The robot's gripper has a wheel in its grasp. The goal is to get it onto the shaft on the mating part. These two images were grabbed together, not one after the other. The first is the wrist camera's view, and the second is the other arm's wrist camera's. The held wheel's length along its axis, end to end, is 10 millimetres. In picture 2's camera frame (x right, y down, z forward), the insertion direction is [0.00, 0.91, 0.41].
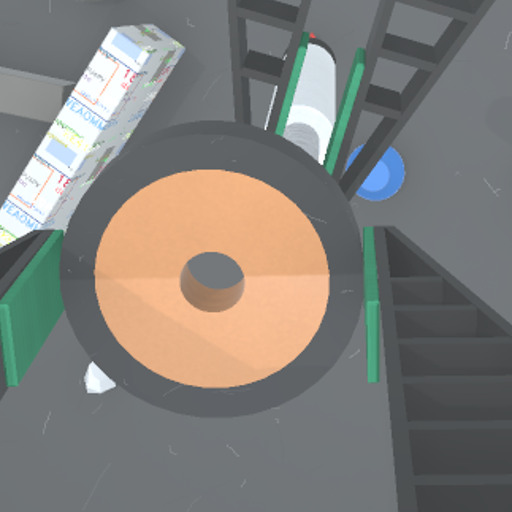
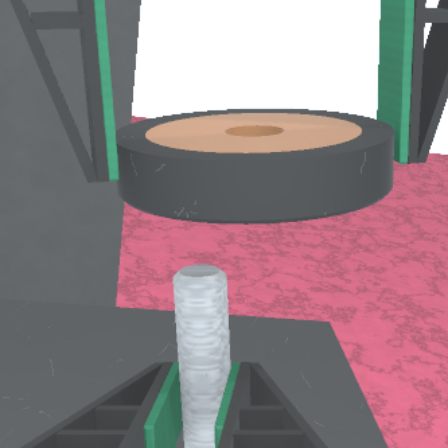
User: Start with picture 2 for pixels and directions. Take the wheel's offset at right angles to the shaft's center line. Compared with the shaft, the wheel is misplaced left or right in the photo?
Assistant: Right
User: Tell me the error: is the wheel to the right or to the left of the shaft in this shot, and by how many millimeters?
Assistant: To the right, 10.6 millimeters
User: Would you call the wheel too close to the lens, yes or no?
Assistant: No
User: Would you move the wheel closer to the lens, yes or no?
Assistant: Yes
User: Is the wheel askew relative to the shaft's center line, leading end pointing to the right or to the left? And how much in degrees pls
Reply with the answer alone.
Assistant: 0°
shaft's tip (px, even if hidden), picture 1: x=288, y=224
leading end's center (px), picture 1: x=218, y=260
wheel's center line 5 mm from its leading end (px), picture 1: x=215, y=271
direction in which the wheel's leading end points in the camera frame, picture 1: [-0.01, -0.32, 0.95]
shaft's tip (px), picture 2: x=199, y=270
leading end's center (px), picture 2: x=256, y=187
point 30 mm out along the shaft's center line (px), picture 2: x=189, y=96
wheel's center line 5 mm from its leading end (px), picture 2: x=255, y=159
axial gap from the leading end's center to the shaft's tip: 13.7 mm
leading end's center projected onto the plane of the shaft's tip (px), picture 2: x=258, y=262
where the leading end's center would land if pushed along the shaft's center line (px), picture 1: x=226, y=233
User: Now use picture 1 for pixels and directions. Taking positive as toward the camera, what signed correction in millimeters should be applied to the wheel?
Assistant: +4.2 mm
